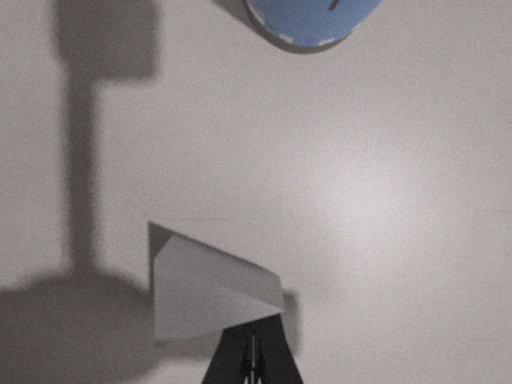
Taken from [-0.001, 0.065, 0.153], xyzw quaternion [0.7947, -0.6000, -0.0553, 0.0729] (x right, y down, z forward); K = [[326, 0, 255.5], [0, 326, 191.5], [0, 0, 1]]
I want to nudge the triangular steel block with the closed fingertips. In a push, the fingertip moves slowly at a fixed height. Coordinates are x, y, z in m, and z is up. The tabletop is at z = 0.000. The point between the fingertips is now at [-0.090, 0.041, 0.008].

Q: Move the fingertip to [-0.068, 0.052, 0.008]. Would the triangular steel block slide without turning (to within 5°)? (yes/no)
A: no
